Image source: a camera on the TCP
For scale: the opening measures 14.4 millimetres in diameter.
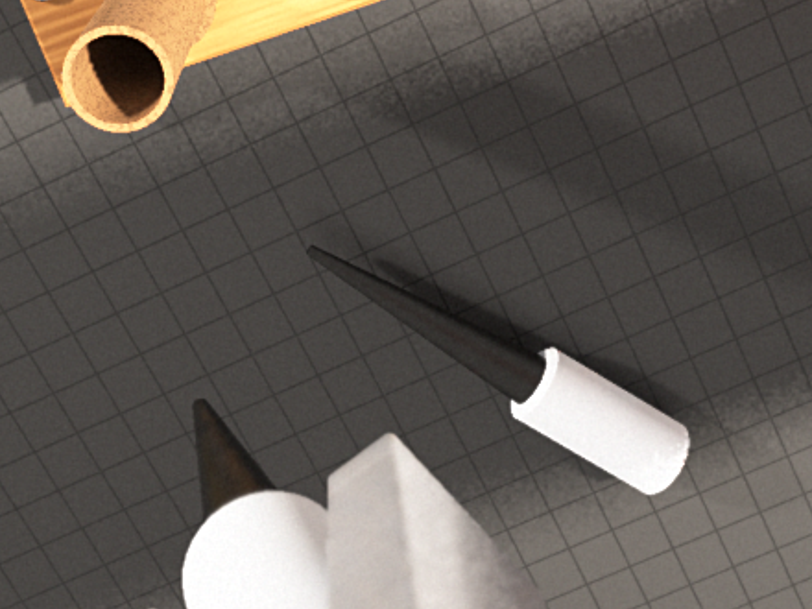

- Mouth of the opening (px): (117, 79)
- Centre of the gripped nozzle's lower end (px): (200, 406)
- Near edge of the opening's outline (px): (131, 36)
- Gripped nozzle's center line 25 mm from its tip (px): (225, 468)
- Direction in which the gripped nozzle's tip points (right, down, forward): [-0.24, -0.14, 0.96]
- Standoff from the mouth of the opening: 44 mm
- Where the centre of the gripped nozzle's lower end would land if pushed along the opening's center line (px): (225, 279)
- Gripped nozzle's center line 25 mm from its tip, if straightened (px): (181, 505)

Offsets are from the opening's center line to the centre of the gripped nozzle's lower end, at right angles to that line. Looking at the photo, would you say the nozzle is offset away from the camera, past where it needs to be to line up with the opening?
Yes

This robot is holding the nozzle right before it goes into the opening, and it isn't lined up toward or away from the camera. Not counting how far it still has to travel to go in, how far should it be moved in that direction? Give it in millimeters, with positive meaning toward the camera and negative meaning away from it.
+26 mm

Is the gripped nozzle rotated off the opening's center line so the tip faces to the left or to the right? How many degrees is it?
8° left

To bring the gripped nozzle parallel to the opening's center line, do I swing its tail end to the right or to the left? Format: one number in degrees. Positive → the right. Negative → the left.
-8

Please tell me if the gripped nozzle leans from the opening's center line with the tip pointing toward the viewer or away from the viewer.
Away
